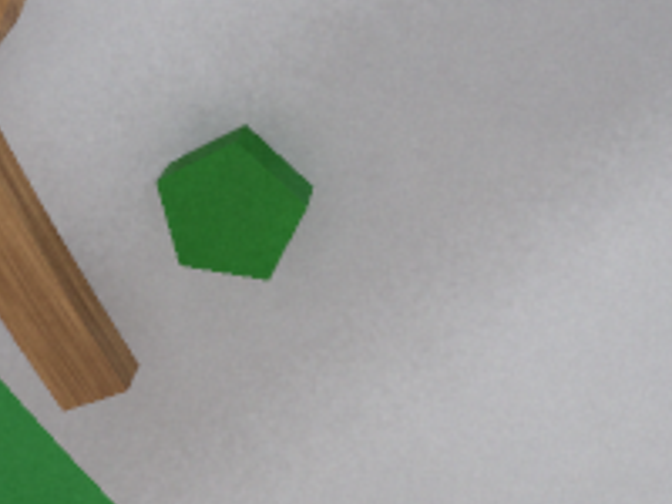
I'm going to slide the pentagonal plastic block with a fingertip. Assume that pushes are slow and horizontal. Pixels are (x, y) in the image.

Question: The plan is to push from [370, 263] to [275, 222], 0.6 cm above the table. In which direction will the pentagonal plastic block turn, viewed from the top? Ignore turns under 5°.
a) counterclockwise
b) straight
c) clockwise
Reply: b
